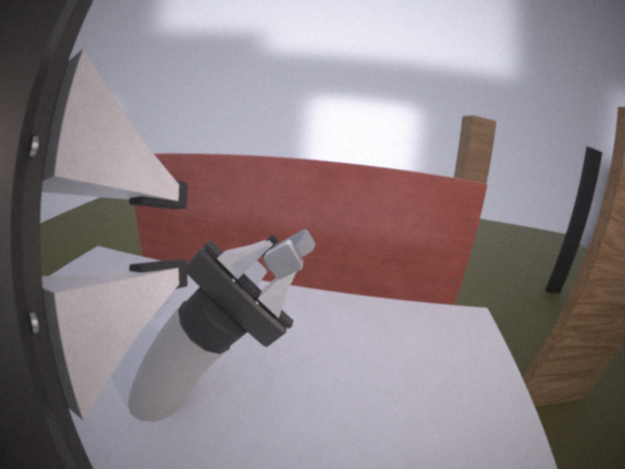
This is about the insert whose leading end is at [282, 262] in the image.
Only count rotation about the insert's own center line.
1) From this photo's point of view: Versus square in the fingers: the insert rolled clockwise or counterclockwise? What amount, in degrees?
Clockwise, 14°

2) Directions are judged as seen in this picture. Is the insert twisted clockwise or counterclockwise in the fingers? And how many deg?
Clockwise, 14°
